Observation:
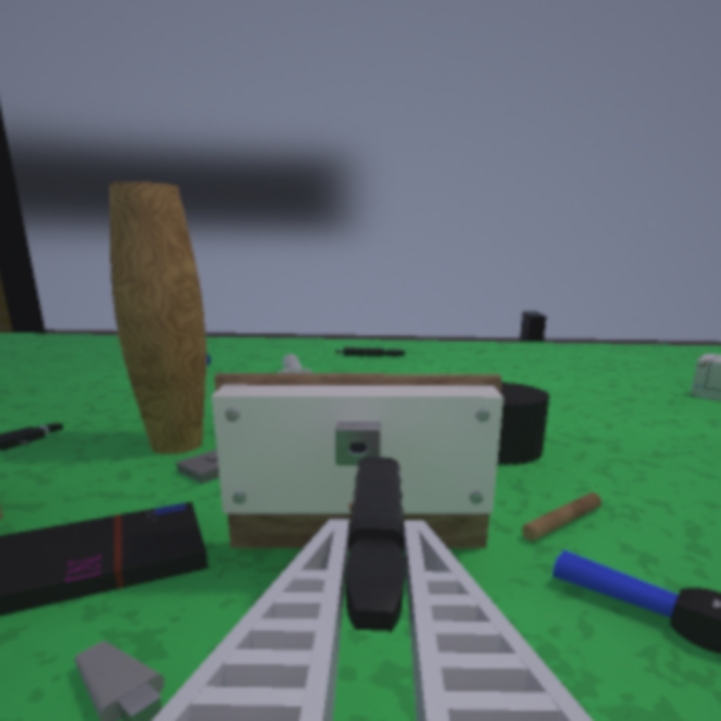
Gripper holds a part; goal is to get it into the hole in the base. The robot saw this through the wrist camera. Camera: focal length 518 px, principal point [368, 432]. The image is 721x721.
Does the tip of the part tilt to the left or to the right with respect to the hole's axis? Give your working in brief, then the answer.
Tip at [378, 460]
50 mm back along its center line: [375, 553]
If it were straight, that would be at [384, 562]
The difference has a component of 8.5 px to the left
At about 5.34 px/mm, that's 8.5 / 5.34 = 1.6 mm
Its back end leans asin(1.6 / 50) = 2° that way, so its tip points to the right
Answer: Right
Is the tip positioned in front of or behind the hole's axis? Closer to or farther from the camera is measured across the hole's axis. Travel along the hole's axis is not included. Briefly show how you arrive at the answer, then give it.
Tip at [378, 460], hole at [358, 448]
Gap along the axis ≈ 3.0 mm
Pushed straight in, it lands at [378, 456]
Its miss has a component of 8.9 px away from the viewer
Scale that way ≈ 3.28 px/mm
Offset = 8.9 / 3.28 = 2.7 mm
Answer: Behind
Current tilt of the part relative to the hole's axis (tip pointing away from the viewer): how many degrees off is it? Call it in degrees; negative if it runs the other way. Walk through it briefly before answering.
Tip at [378, 460]
50 mm back along its center line: [375, 553]
If it were straight, that would be at [384, 562]
The difference has a component of 8.8 px toward the viewer
At about 4.62 px/mm, that's 8.8 / 4.62 = 1.9 mm
Its back end leans asin(1.9 / 50) = 2° that way, so its tip points away from the viewer
Answer: +2
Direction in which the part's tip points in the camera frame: [0.03, -0.29, 0.96]
